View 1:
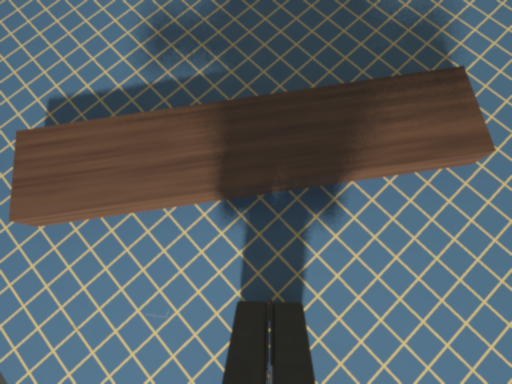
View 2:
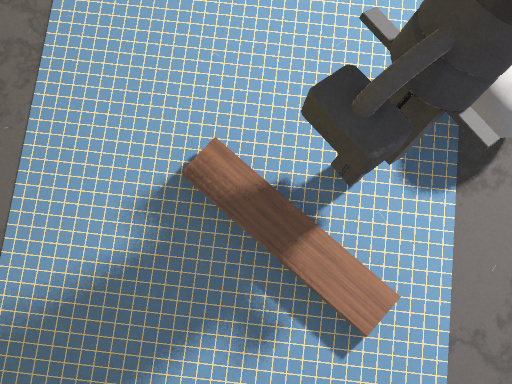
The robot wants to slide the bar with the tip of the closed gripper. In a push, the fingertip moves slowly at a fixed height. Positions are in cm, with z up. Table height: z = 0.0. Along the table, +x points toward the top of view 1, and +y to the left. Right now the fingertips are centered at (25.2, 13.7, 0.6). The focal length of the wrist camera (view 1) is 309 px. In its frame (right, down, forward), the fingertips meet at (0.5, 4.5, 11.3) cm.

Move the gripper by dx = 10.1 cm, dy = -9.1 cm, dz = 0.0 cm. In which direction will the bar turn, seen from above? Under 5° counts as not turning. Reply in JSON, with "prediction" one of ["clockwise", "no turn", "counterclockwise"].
{"prediction": "counterclockwise"}

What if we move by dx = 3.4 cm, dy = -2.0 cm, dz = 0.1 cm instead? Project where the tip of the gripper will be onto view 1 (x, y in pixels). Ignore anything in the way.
(319, 221)

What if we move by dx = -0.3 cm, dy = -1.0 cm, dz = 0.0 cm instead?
(296, 325)
